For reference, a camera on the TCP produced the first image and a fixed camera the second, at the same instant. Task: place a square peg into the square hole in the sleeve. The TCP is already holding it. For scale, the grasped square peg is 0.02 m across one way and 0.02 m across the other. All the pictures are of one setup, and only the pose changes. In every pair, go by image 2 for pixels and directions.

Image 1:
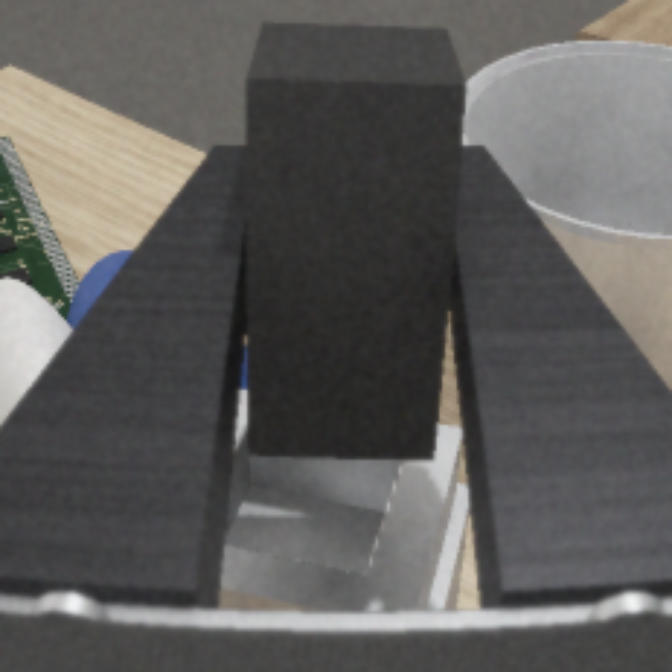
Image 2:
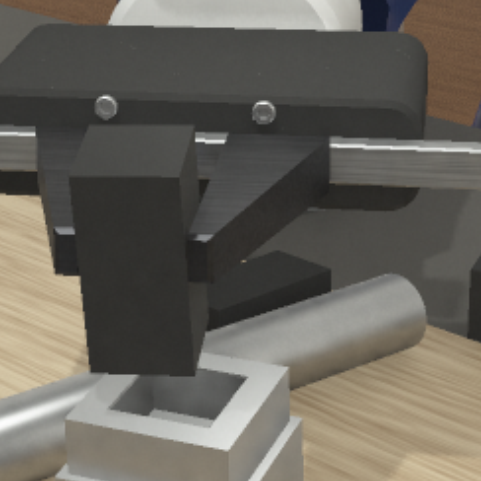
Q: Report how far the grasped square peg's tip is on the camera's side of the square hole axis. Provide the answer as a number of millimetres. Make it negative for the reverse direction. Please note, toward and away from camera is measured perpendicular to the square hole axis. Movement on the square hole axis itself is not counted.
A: 2.1

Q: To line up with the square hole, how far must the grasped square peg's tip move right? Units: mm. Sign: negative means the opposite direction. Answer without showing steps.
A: 5.0
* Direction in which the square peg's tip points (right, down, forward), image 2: [0.10, 0.89, 0.44]

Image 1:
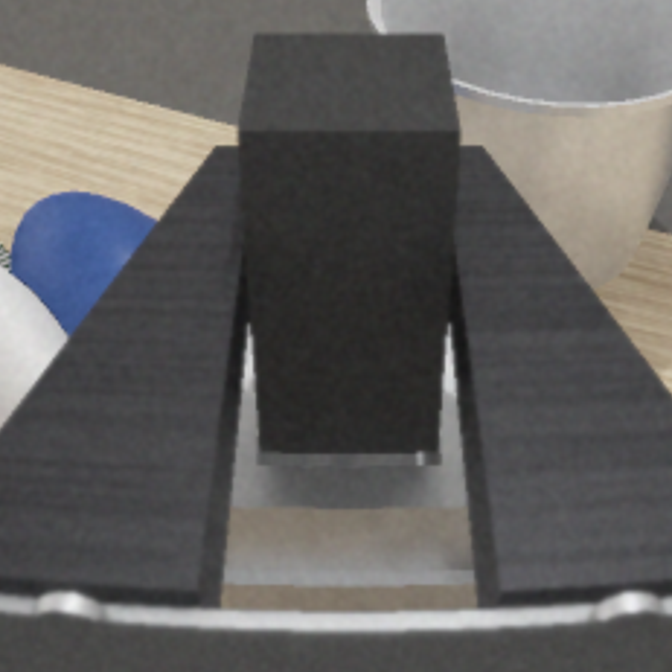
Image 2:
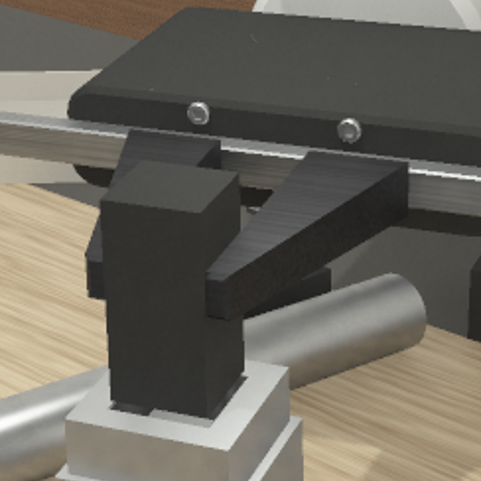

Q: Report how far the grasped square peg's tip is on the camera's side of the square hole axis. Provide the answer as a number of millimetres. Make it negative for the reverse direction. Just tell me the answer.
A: 0.0

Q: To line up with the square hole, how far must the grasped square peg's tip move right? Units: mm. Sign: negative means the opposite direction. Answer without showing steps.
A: 0.0
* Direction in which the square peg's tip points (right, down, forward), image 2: [0.06, 0.93, 0.36]
